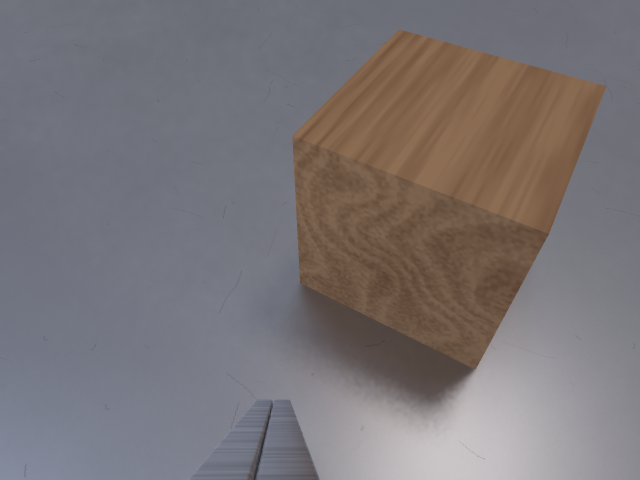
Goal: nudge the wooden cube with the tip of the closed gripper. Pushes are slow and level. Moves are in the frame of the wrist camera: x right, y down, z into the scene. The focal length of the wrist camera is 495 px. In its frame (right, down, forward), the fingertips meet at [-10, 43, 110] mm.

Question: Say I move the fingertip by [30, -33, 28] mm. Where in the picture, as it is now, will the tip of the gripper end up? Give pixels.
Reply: [391, 274]

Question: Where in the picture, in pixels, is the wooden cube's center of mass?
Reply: [436, 195]

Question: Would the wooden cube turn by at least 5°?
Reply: No
